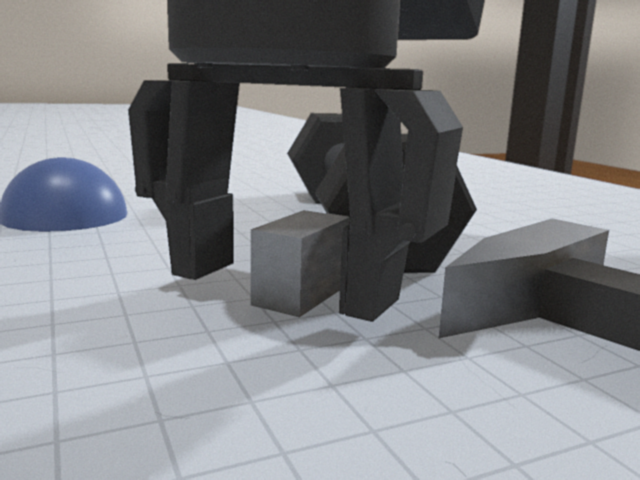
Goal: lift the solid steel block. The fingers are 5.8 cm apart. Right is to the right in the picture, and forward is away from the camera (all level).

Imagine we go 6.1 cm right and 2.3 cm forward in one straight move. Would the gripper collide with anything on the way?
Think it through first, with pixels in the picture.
Path of the gripper's tip: (280, 286) to (438, 271)
Height above the table: 0.9 cm to 0.9 cm
After 1.3 cm, a finger hits the hammer at (445, 267).
Answer: Yes
